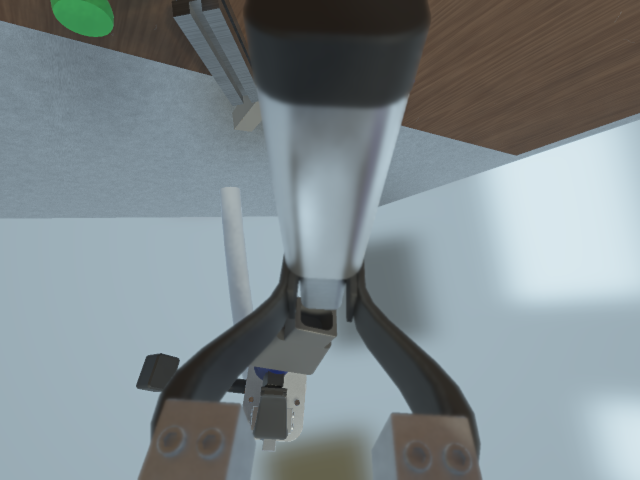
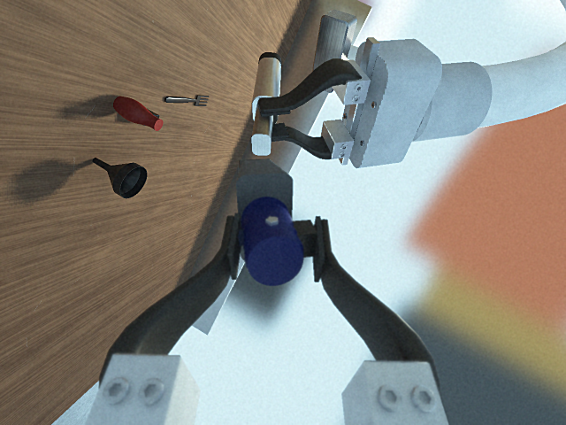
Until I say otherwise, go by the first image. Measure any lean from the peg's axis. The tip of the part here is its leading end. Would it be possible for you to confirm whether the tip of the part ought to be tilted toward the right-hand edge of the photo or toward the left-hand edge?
It ought to be tilted toward the left-hand edge.
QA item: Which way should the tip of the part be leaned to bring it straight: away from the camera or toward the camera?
The tip should be leaned 11° toward the camera.
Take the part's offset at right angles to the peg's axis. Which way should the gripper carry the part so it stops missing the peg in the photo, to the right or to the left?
It should carry it to the right.
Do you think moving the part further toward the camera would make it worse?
No
